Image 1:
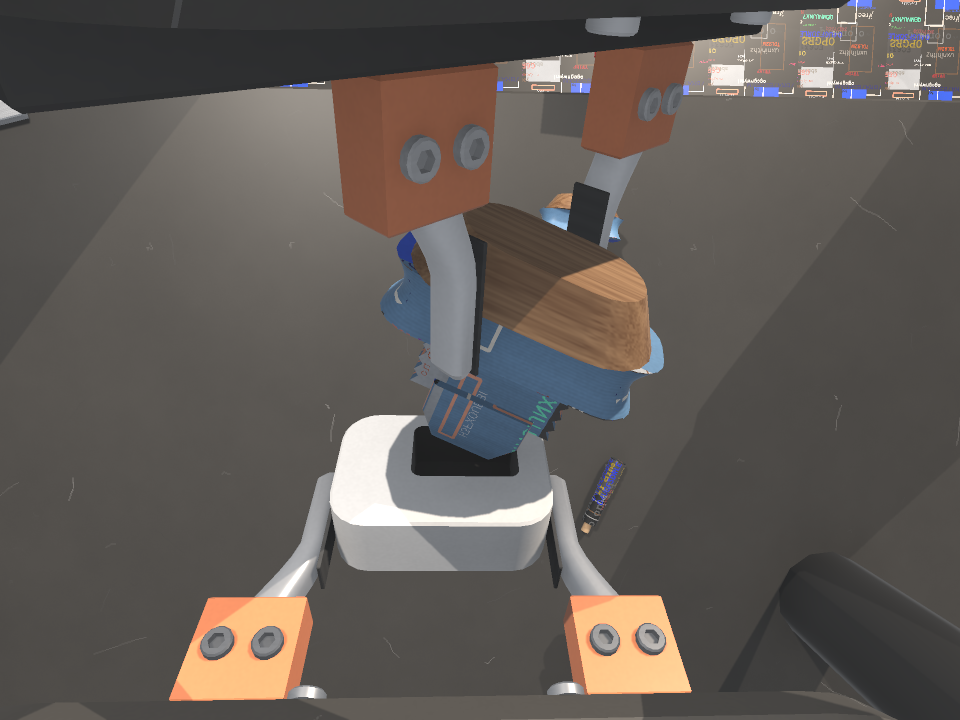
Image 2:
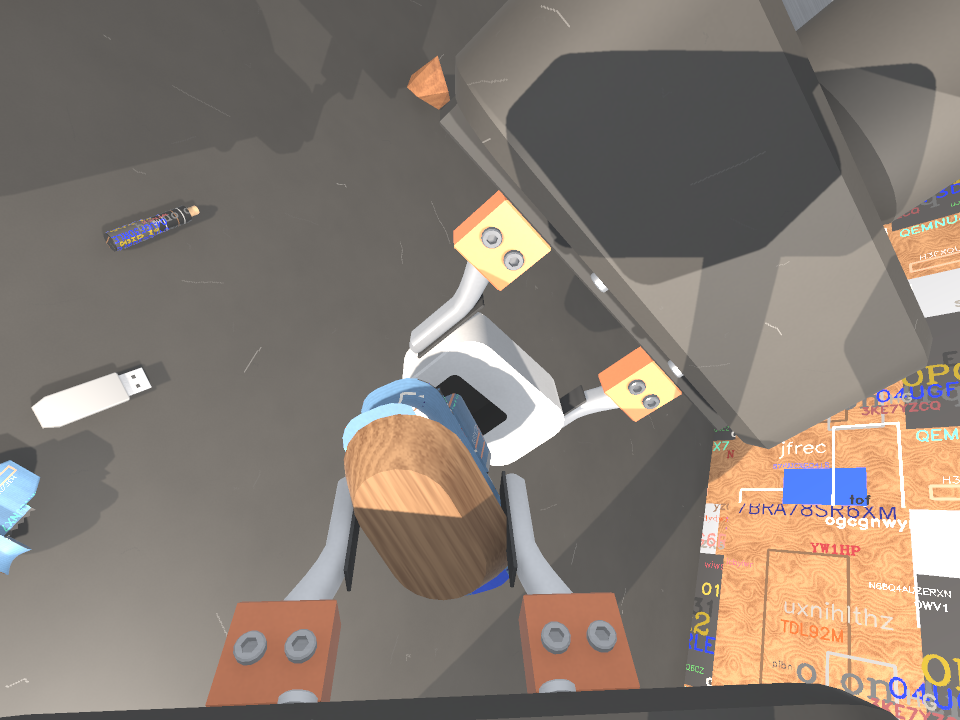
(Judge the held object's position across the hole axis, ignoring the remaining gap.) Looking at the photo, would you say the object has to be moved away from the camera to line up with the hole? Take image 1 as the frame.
No

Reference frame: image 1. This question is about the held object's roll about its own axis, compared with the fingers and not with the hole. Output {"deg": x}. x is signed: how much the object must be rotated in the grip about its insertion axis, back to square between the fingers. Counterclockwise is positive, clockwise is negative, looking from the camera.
{"deg": -29}

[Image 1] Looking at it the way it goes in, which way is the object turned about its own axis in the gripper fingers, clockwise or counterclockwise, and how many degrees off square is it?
29° counterclockwise

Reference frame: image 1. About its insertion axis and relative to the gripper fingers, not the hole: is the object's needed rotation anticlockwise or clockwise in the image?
clockwise

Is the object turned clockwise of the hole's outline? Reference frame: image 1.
Yes.

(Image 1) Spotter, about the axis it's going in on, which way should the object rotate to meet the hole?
Counterclockwise

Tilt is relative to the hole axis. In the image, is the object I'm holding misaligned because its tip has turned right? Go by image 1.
No
